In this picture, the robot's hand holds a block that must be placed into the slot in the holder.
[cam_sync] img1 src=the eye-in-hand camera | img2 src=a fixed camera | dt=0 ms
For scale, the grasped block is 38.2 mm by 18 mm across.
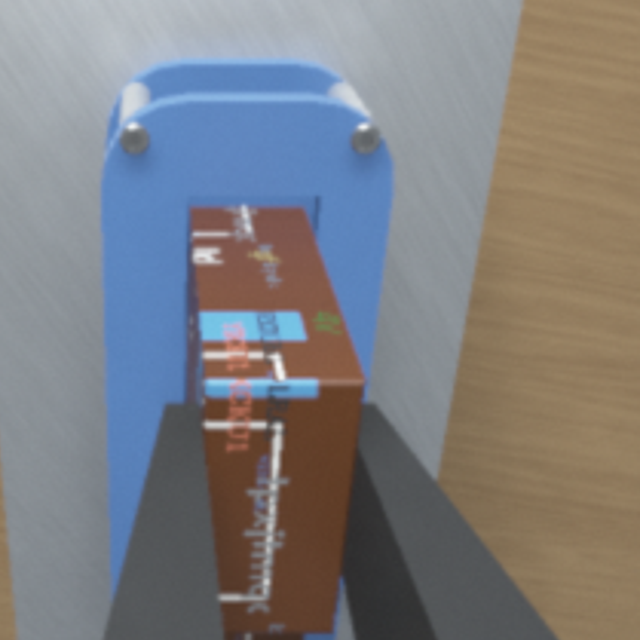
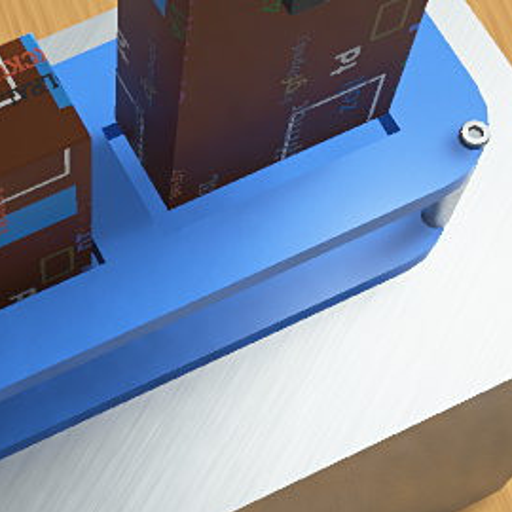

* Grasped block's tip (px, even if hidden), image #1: [241, 314]
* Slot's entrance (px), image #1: [247, 315]
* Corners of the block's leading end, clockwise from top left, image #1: [192, 207], [300, 207], [284, 410], [188, 410]
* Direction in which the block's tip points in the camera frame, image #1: [0.00, -0.54, 0.84]
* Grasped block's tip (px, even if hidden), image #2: [251, 117]
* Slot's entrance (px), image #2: [250, 129]
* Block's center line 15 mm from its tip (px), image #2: [262, 59]
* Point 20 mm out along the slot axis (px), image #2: [266, 51]
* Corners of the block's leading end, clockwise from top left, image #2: [118, 121], [328, 30], [384, 113], [169, 209]
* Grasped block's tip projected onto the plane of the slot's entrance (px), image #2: [250, 121]
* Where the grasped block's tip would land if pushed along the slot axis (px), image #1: [240, 312]

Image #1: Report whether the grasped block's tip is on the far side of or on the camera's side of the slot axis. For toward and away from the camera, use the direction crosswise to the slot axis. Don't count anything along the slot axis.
Camera's side

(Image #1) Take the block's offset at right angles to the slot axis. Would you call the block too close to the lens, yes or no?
Yes
